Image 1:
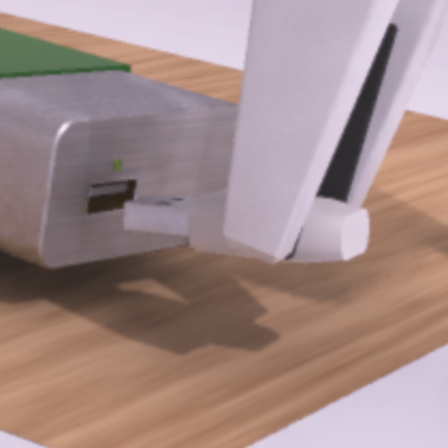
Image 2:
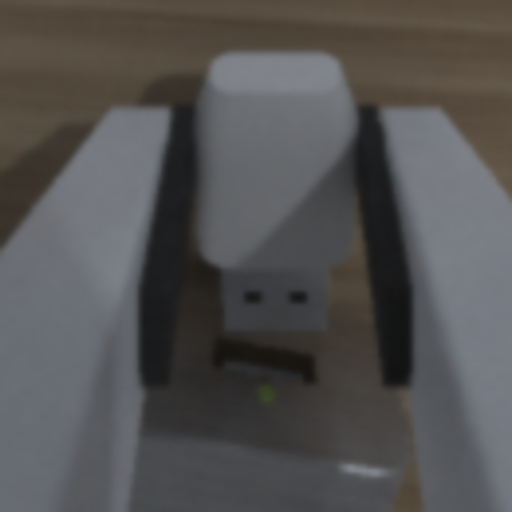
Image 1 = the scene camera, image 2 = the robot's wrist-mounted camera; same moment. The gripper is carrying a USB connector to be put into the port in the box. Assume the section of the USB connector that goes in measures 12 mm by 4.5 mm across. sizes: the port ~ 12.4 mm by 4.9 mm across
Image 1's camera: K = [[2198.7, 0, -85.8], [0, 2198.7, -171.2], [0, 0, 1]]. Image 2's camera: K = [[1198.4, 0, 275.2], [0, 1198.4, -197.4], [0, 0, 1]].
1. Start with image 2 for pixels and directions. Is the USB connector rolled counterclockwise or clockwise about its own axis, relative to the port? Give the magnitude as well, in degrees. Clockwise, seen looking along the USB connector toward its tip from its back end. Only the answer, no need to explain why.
0.7° clockwise

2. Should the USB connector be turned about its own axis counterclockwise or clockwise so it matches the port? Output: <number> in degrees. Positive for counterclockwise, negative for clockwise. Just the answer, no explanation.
0.7

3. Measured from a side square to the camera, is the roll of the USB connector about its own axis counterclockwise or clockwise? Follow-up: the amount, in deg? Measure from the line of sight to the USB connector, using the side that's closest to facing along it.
0.0°

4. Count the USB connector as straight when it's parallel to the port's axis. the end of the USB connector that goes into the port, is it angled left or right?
right

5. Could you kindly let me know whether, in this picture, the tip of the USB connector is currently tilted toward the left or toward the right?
The tip is tilted toward the right.

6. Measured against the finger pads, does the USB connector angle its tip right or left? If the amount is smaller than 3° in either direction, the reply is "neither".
neither

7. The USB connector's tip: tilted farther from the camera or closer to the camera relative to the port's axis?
Farther

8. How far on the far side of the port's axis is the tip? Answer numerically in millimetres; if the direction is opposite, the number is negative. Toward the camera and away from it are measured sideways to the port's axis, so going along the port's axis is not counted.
1.1

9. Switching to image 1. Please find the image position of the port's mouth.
(111, 196)

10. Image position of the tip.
(137, 211)

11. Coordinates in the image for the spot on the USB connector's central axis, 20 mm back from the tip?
(256, 224)

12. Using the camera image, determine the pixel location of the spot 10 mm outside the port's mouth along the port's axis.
(161, 212)

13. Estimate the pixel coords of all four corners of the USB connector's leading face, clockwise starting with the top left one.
(123, 202), (152, 193), (151, 221), (122, 230)

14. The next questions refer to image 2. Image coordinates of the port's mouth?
(264, 360)

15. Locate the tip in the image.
(275, 316)

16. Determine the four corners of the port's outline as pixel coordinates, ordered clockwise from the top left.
(213, 336), (314, 354), (316, 385), (213, 367)

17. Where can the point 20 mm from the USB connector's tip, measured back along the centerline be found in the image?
(275, 187)

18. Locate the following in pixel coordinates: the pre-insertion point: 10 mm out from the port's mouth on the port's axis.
(285, 292)

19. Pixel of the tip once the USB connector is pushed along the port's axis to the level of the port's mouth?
(264, 354)

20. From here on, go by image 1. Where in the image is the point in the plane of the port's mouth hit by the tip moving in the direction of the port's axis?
(110, 202)

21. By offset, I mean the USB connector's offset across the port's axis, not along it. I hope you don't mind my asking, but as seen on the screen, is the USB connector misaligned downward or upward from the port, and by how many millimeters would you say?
Downward, 1.0 mm
